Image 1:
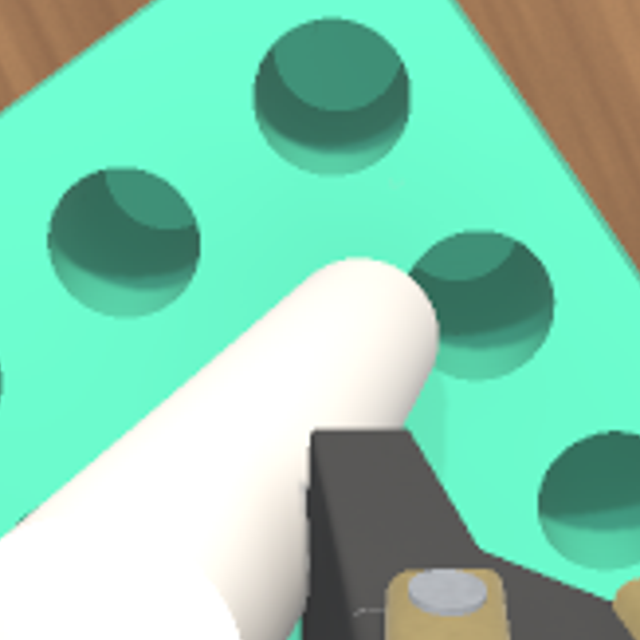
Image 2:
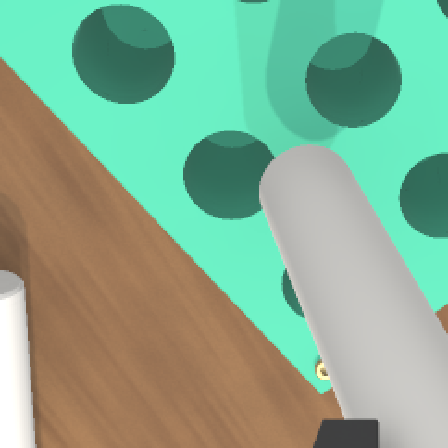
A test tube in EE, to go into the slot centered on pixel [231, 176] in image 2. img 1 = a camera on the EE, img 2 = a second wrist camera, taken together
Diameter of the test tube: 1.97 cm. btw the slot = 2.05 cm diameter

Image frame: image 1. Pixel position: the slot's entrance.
(477, 306)
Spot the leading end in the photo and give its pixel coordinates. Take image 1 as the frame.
(361, 335)
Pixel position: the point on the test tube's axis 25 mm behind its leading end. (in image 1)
(329, 376)
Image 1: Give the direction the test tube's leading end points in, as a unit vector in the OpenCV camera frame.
[0.27, -0.11, 0.96]
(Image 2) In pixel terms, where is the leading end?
(305, 186)
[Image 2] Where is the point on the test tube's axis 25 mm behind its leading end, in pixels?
(332, 243)
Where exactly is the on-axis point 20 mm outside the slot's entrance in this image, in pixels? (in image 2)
(230, 209)
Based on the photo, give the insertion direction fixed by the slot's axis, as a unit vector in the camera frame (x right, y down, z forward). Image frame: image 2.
[-0.13, -0.41, 0.90]
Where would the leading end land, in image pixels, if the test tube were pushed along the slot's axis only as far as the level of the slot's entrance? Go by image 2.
(302, 168)
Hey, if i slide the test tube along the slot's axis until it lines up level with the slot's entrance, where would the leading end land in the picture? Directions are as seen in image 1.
(361, 310)
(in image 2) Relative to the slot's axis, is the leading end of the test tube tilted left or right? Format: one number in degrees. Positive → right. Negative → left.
-8.1
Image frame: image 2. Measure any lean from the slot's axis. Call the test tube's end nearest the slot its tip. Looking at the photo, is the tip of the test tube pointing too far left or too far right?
It's pointing too far left.
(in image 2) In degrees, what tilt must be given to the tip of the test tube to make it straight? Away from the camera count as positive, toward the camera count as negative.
+6.1°
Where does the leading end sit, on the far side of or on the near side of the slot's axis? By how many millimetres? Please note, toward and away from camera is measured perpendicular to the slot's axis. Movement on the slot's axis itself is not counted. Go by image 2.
0.6 mm to the near side
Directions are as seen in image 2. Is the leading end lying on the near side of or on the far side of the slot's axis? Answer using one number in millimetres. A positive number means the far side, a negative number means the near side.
-0.6
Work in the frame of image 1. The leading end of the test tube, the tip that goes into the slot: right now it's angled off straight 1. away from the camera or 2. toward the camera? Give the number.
1
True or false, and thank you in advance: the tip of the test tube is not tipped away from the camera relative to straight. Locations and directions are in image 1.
False
